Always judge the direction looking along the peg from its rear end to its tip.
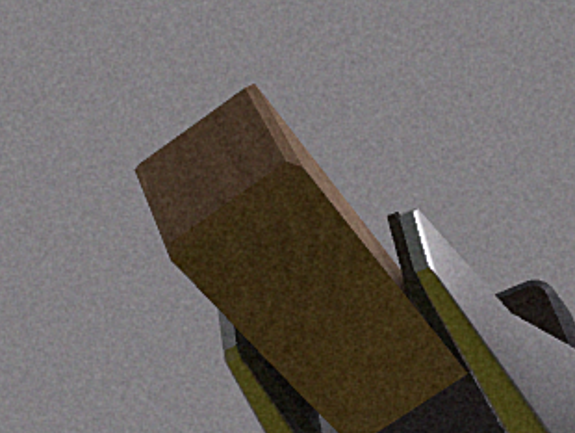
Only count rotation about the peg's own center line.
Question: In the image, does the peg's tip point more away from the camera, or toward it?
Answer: Toward
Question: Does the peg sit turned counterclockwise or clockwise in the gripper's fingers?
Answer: Clockwise
